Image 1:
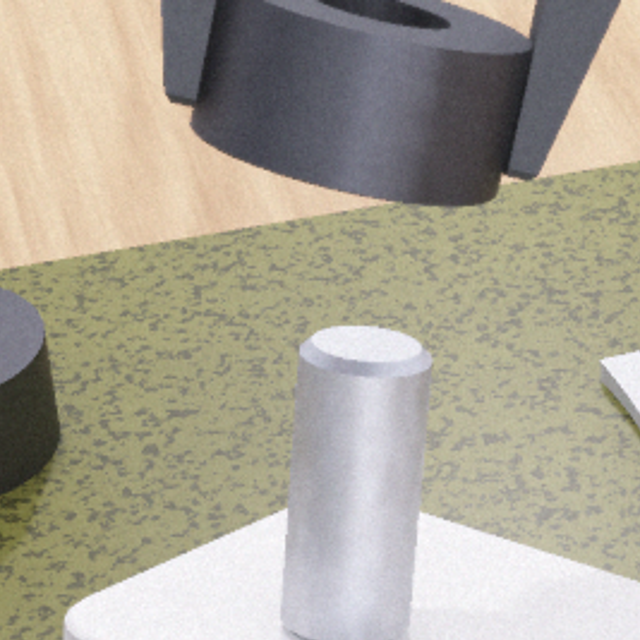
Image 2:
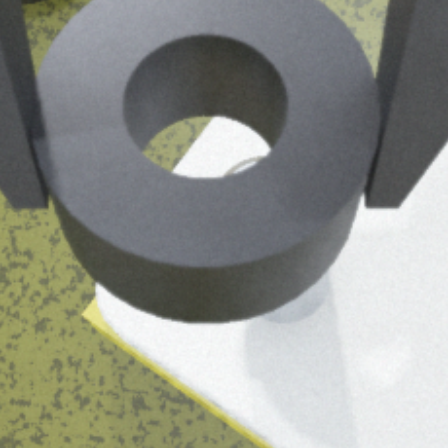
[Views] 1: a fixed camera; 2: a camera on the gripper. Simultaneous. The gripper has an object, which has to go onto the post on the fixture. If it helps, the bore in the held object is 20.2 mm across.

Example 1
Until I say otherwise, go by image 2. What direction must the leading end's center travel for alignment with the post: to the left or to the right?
Right
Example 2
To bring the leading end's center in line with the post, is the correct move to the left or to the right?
Right
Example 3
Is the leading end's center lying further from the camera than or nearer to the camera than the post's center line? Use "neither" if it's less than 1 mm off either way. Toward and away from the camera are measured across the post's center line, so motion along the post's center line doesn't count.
Nearer
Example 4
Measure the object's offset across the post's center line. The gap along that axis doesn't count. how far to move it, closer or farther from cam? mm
farther, 5 mm
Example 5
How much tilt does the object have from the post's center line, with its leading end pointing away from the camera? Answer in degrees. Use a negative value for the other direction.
-1
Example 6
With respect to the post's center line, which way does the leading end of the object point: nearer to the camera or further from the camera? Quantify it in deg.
Nearer, 1°
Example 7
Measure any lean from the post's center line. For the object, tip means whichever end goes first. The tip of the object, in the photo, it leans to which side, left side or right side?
left
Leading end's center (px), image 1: (344, 158)
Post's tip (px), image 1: (366, 343)
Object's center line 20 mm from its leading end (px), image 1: (375, 14)
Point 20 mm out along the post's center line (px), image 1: (377, 206)
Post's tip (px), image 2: (264, 202)
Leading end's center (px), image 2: (207, 179)
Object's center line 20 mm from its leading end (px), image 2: (205, 107)
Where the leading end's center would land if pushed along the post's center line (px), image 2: (232, 245)
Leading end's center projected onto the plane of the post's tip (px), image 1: (329, 357)
